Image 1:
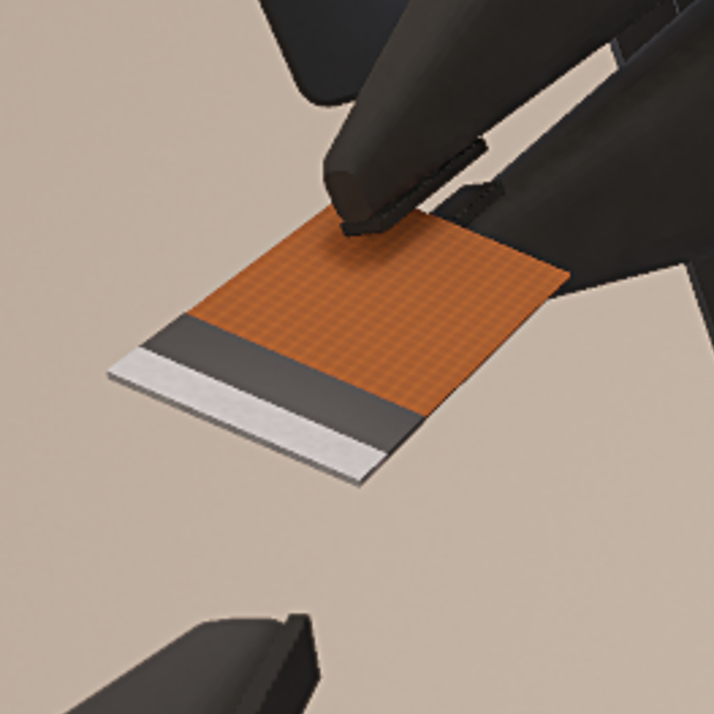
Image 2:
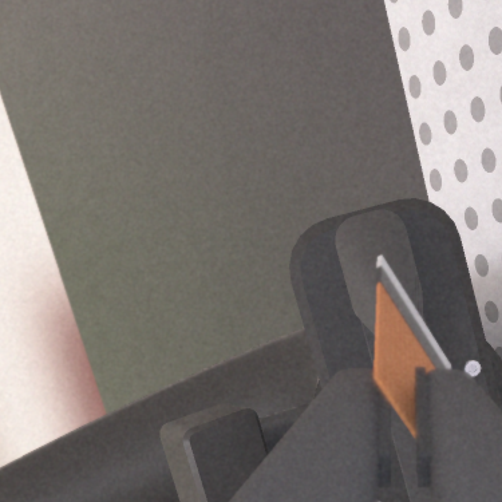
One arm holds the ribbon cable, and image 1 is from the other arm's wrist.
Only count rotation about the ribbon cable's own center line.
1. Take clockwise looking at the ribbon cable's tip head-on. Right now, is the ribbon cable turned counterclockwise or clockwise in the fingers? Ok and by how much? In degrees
Clockwise, 31 deg

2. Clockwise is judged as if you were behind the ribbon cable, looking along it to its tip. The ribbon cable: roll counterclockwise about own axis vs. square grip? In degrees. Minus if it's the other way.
31

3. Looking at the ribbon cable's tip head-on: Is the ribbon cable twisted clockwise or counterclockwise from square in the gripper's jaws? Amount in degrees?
Clockwise, 31 deg

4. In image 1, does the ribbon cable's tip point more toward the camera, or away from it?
Toward

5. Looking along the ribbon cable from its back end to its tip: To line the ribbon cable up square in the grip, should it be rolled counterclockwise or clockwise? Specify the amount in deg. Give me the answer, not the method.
Clockwise, 31 deg

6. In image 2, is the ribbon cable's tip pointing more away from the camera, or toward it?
Away
